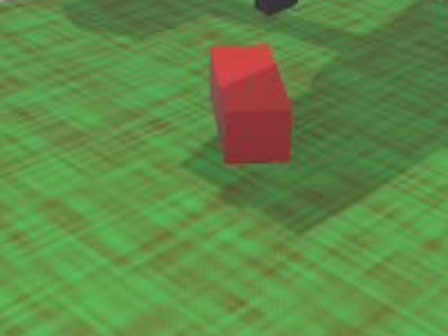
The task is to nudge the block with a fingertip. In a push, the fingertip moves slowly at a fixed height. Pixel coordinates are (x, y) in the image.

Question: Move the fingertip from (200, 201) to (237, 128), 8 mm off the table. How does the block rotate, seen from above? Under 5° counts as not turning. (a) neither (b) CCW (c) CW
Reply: a
